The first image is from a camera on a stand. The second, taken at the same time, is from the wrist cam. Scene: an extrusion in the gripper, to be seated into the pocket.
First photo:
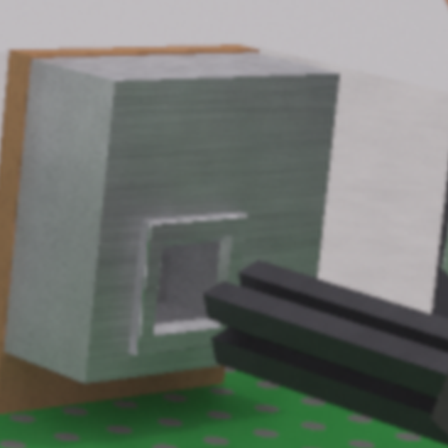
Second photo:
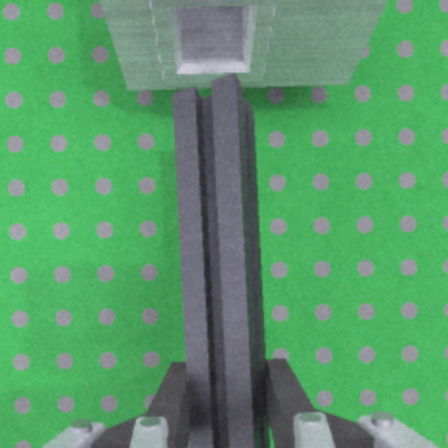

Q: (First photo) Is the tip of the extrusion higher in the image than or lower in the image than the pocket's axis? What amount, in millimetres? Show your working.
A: Tip at (236, 311), pocket at (193, 284)
Gap along the axis ≈ 16.4 mm
Pushed straight in, it lands at (192, 296)
Its miss has a component of 11.4 px toward the bottom of the picture
Scale that way ≈ 3.91 px/mm
Offset = 11.4 / 3.91 = 2.9 mm
Answer: lower, 2.9 mm
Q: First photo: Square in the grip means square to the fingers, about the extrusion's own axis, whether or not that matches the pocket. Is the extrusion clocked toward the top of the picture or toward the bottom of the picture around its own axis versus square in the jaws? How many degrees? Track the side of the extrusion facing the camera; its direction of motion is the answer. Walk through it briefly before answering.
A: Across its tip, its midline runs from (230, 276) to (242, 346)
Square in the fingers, that would run from (239, 272) to (233, 349)
So it's rolled about 19° toward the bottom of the picture
Answer: down, 19°
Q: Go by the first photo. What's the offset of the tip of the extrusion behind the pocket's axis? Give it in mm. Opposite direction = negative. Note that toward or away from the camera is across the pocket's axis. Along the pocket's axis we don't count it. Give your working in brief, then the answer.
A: The first photo: tip at (236, 311), pocket at (193, 284)
The second photo: tip at (215, 104), pocket at (213, 43)
Let g be the gap along the axis, d the offset away from the first photo's camera, and s the offset downward in the first photo
s ≈ 2.9 mm
In the first photo it looks 12.5 mm out along the axis: 0.72 g + 0.7 d = 12.5
In the second photo it looks 0.0 mm across the axis (right is positive): 0.95 d - 0.33 s = 0.0
Solving: g = 16.4 mm, d = 1.0 mm
Answer: 1.0
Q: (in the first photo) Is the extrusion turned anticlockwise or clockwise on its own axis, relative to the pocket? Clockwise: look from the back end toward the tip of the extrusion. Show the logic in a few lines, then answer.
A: Across its tip, its midline runs from (230, 276) to (242, 346)
Matched to the pocket, that would run from (240, 272) to (232, 349)
So it's rolled about 21° anticlockwise
Answer: anticlockwise
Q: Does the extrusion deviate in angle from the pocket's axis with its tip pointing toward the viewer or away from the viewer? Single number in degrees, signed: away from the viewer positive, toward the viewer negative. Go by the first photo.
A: -1
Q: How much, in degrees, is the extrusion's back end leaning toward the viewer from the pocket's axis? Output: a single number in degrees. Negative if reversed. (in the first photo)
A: -1
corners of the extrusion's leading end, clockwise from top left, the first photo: (202, 293), (258, 259), (270, 328), (215, 363)
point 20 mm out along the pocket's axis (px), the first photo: (247, 302)
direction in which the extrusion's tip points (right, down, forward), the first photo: [-0.66, -0.16, 0.73]
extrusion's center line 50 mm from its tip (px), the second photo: (223, 263)
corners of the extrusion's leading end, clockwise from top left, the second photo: (172, 93), (235, 72), (254, 114), (198, 129)
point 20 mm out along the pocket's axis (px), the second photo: (215, 109)
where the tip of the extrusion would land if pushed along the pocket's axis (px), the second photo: (213, 51)
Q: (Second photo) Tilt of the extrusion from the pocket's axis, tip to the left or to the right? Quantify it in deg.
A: left, 1°
